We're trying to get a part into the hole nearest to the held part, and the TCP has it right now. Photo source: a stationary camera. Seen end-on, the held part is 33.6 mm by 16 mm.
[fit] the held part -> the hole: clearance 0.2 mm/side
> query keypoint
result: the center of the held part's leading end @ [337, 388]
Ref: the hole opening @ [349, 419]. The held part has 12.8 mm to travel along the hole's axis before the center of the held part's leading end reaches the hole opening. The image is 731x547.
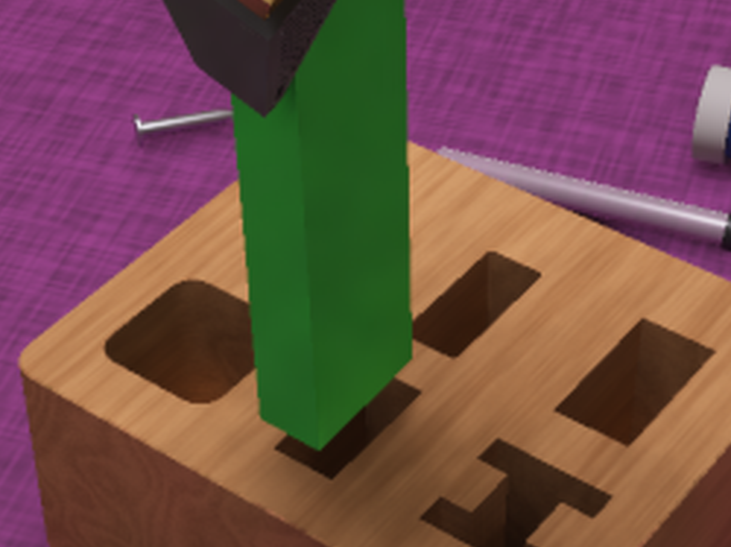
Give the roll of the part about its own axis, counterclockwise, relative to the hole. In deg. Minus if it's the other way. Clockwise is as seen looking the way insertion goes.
0
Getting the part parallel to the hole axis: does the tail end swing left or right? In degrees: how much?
Right, 1 degree
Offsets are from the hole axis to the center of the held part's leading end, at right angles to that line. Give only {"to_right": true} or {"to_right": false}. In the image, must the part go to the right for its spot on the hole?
{"to_right": true}
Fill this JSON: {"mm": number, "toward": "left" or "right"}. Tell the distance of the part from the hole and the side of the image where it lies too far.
{"mm": 2.5, "toward": "left"}
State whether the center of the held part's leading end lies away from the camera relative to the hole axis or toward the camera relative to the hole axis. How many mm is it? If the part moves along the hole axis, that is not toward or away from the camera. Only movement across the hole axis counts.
Toward, 3.3 mm
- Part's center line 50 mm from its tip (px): [327, 213]
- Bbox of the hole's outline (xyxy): [272, 362, 423, 480]
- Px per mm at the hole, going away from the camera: 3.2
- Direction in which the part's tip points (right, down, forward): [0.05, 0.75, 0.66]
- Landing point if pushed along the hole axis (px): [338, 430]
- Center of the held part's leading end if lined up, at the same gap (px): [348, 377]
